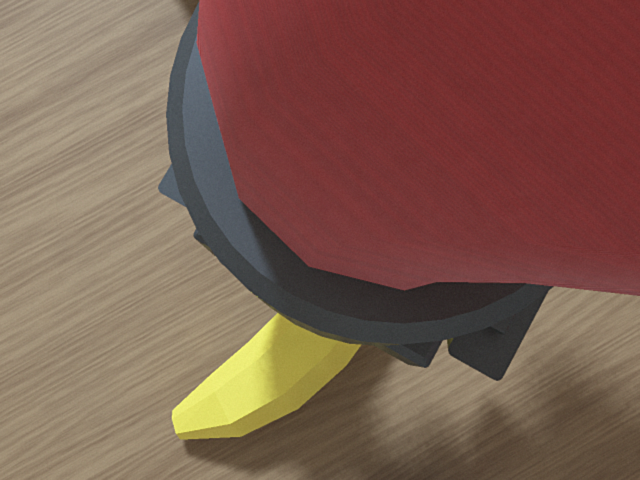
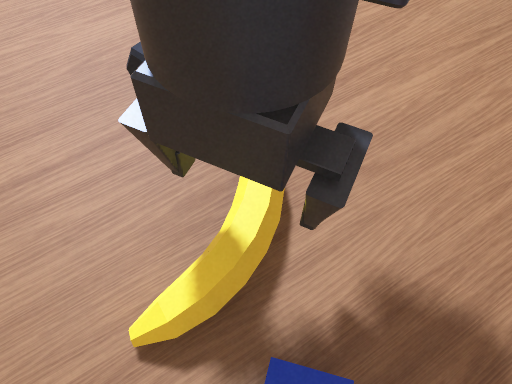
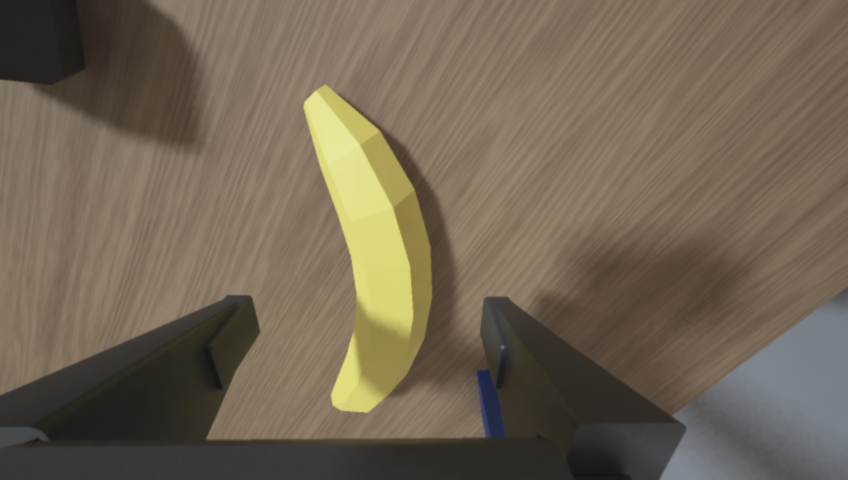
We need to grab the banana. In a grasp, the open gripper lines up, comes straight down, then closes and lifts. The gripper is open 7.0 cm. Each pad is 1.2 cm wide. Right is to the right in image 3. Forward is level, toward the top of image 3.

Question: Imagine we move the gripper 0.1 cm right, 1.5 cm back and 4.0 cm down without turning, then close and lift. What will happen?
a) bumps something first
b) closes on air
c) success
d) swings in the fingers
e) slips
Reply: c

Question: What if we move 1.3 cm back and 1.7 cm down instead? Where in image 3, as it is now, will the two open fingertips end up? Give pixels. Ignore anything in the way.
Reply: (285, 312) and (470, 313)

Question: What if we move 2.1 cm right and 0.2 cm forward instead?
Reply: (323, 309) and (547, 310)

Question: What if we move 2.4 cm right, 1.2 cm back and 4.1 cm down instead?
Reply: (357, 277) and (515, 278)

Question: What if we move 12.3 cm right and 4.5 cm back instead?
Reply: (613, 406) and (792, 405)

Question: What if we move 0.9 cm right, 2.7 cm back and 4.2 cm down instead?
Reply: (330, 304) and (480, 304)

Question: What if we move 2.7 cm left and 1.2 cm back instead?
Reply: (181, 345) and (397, 345)

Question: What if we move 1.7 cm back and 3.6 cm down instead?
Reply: (302, 293) and (463, 294)
